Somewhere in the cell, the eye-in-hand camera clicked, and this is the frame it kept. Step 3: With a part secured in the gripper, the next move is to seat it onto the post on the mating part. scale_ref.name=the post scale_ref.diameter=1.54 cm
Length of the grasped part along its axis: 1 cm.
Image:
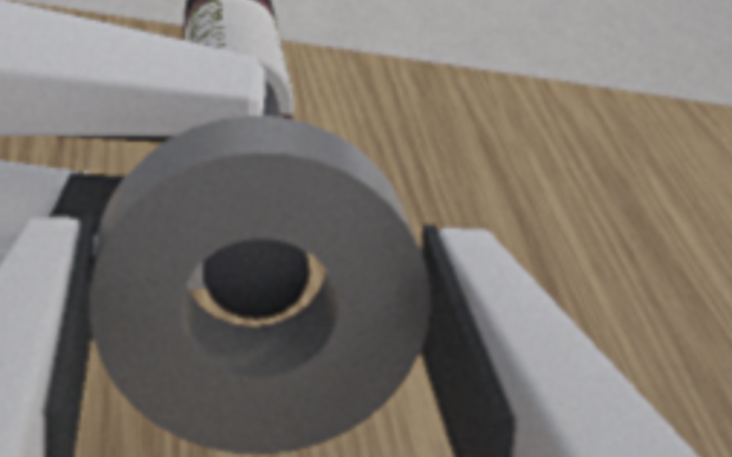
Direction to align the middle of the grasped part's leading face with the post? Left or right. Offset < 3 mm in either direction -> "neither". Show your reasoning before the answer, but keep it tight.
Leading end at [254, 260], post at [256, 272]
Gap along the axis ≈ 0.4 mm
Pushed straight on, it lands at [253, 259]
Its miss has a component of 1.0 px left
Scale that way ≈ 7.1 px/mm
Offset = 1.0 / 7.1 = 0.1 mm
So: neither

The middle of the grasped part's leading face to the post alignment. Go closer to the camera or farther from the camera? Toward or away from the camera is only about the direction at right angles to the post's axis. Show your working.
Leading end at [254, 260], post at [256, 272]
Gap along the axis ≈ 0.4 mm
Pushed straight on, it lands at [253, 259]
Its miss has a component of 13.4 px closer to the camera
Scale that way ≈ 6.34 px/mm
Offset = 13.4 / 6.34 = 2.1 mm
So: farther

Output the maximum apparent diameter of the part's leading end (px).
316 px

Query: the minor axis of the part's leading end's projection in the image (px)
281 px

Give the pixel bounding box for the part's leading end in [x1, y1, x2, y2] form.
[96, 114, 411, 397]

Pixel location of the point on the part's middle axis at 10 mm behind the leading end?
[259, 306]

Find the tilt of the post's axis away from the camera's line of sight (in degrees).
35°

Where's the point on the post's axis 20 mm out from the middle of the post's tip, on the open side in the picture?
[266, 373]

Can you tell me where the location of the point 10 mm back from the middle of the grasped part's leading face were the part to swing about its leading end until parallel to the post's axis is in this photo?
[258, 307]

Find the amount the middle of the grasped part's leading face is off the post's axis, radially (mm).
2.1 mm

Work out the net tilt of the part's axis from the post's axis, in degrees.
1°
